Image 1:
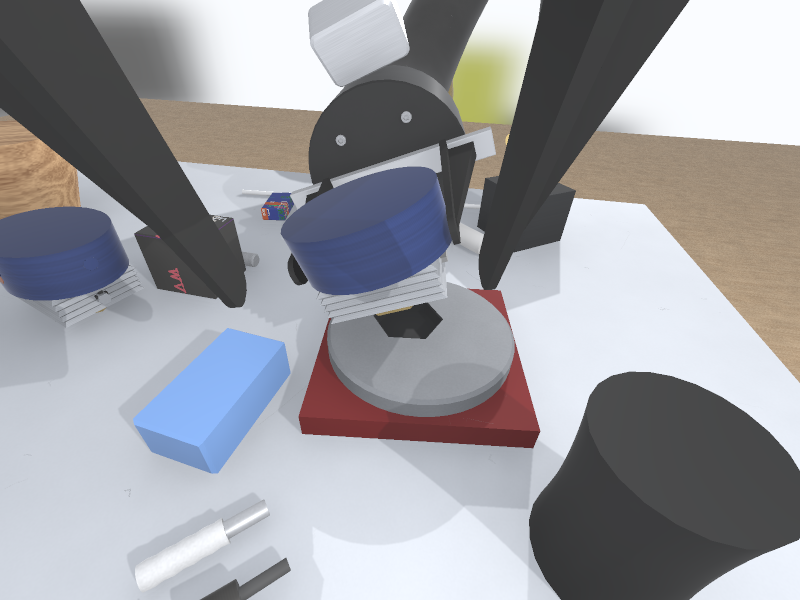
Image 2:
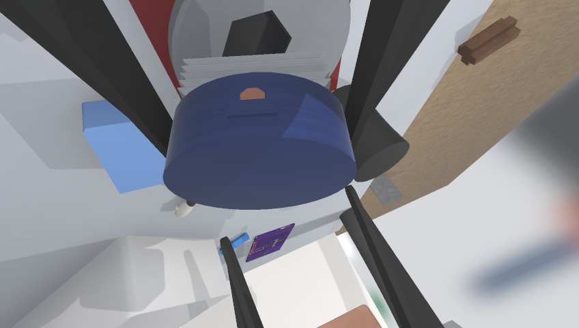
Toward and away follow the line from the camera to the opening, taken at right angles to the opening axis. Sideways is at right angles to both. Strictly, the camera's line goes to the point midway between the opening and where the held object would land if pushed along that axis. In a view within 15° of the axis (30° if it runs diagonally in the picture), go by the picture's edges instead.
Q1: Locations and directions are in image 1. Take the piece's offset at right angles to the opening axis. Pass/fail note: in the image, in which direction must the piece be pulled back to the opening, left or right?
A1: Right
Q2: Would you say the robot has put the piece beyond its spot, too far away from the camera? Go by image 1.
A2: No
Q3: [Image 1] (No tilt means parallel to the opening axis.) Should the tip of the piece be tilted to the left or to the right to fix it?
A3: The tip should be tilted to the left.
